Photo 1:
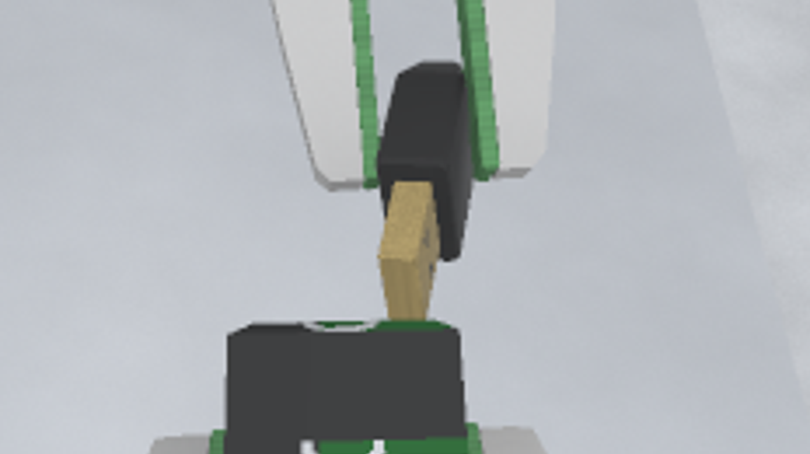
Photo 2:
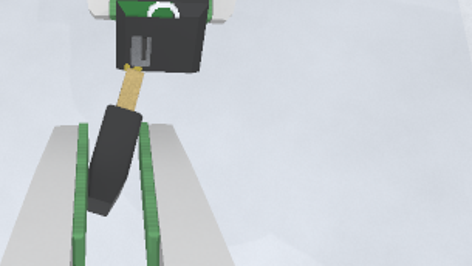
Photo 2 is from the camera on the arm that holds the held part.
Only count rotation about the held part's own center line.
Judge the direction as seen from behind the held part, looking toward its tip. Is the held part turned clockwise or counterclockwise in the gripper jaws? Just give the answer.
Clockwise
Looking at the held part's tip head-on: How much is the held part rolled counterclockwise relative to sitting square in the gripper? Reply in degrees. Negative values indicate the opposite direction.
+7
